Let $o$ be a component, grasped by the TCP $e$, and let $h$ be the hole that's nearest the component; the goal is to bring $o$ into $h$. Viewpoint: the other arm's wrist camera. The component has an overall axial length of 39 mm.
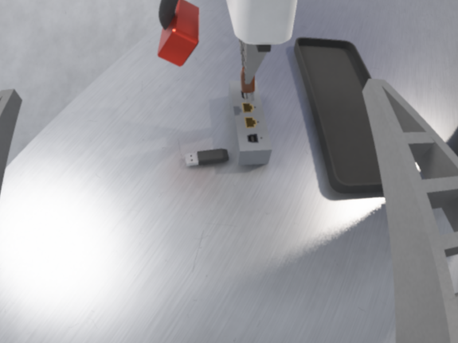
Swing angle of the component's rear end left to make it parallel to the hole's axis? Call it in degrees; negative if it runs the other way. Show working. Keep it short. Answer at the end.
Tip at [248, 99]
10 mm back along its center line: [248, 92]
If it were straight, that would be at [249, 92]
The difference has a component of 1.2 px left
At about 1.0 px/mm, that's 1.2 / 1.0 = 1.2 mm
Its rear end leans asin(1.2 / 10) = 7° that way, so its tip points right
Final answer: -7

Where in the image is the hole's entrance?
[246, 107]

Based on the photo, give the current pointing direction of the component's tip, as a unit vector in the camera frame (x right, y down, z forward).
[0.11, 0.67, 0.74]

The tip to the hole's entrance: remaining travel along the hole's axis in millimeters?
11.5 mm

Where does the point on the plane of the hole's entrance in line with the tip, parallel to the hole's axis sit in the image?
[247, 107]
